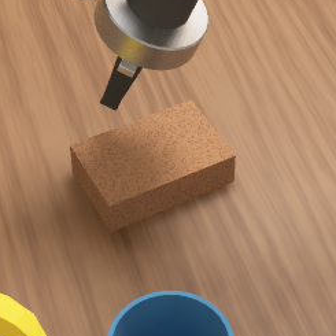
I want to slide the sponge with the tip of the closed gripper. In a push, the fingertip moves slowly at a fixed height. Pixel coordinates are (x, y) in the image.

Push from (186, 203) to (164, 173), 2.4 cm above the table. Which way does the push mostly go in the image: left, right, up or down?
up

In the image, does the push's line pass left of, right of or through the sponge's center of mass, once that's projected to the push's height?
Through it

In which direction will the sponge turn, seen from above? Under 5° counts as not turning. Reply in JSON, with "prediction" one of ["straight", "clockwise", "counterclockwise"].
{"prediction": "straight"}
